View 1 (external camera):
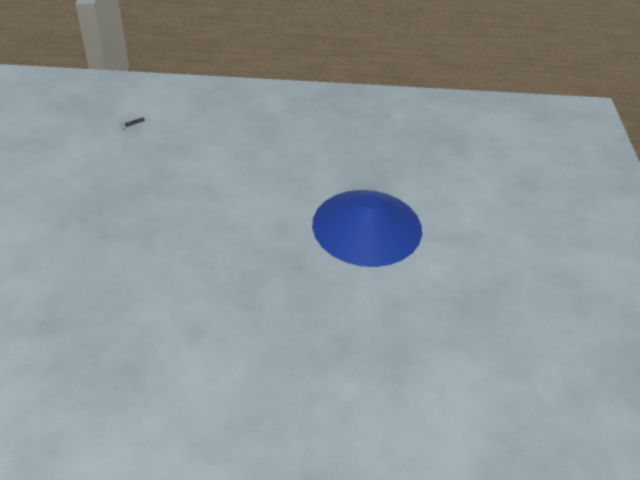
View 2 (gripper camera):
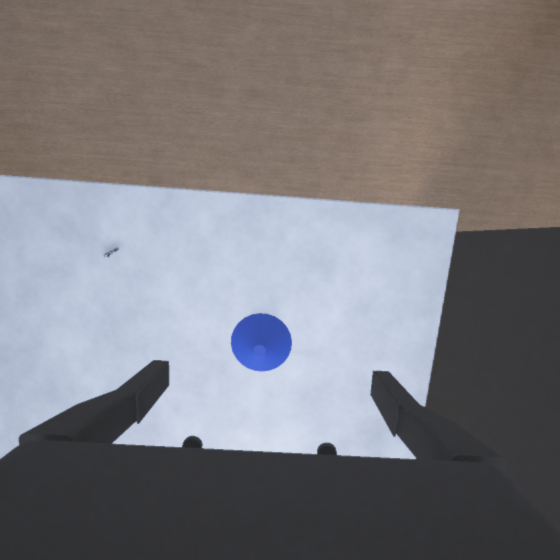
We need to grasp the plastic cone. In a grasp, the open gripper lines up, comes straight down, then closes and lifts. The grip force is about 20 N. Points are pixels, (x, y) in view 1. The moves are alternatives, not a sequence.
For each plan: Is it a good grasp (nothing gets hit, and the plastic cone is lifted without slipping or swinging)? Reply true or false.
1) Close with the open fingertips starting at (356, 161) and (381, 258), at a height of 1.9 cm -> false
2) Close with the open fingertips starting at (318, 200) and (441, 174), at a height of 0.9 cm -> false
